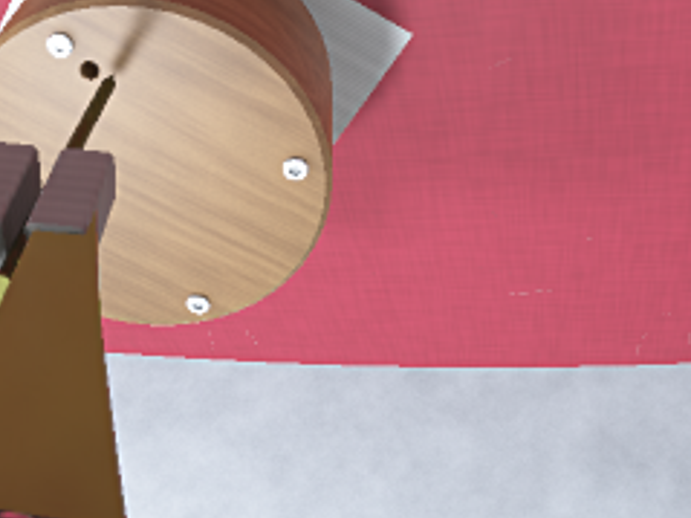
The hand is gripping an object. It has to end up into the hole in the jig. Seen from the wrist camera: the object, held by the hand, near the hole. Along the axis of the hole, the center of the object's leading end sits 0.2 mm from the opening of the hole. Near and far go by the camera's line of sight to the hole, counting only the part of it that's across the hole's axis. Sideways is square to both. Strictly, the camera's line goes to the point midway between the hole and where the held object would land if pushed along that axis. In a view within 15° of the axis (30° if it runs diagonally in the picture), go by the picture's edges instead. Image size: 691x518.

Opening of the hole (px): [89, 70]
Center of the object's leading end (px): [113, 75]
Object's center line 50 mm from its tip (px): [40, 210]
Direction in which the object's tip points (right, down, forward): [0.09, -0.47, 0.88]
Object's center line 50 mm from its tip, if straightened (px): [52, 211]
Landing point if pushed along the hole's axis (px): [113, 74]

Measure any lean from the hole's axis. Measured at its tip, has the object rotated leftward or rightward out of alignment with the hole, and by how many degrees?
Rightward, 2°
